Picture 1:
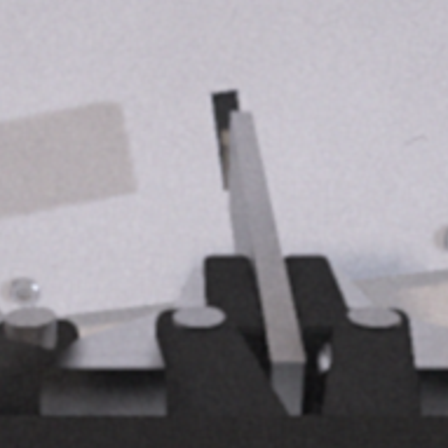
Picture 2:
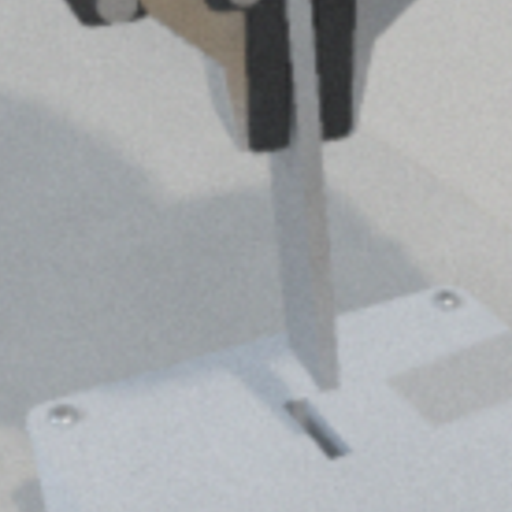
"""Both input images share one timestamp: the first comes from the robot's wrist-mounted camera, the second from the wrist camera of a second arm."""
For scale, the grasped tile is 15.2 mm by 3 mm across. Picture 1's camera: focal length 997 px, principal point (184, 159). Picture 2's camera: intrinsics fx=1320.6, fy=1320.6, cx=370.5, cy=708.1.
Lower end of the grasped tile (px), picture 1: (239, 159)
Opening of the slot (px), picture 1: (230, 142)
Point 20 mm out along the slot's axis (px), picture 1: (235, 189)
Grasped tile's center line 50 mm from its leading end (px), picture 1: (276, 378)
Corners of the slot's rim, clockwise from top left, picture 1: (210, 93), (237, 89), (249, 188), (223, 192)
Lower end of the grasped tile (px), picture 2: (313, 367)
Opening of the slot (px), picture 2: (317, 426)
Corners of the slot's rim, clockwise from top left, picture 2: (282, 403), (305, 396), (354, 451), (330, 459)
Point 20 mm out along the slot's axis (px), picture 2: (315, 315)
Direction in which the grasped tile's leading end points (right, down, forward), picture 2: [0.05, 0.72, 0.69]
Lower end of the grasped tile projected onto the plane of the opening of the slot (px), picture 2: (315, 433)
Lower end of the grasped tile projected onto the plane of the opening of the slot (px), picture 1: (236, 132)

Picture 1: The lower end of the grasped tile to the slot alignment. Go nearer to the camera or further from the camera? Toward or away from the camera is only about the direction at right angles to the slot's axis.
Further

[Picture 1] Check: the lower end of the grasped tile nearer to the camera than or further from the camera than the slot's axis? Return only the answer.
Nearer

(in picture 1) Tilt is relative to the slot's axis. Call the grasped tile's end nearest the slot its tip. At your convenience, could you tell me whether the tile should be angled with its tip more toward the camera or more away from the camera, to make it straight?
Away

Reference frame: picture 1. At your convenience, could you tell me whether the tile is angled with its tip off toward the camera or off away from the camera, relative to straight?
Toward

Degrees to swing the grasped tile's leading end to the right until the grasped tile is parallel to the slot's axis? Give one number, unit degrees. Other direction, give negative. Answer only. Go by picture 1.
1

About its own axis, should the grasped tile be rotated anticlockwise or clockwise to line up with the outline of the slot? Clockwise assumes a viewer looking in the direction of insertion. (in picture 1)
Anticlockwise

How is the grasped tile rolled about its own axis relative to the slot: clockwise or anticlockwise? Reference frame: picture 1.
Clockwise

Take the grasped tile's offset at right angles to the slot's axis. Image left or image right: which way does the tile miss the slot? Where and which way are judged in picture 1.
Image right

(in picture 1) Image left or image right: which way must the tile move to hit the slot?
Image left
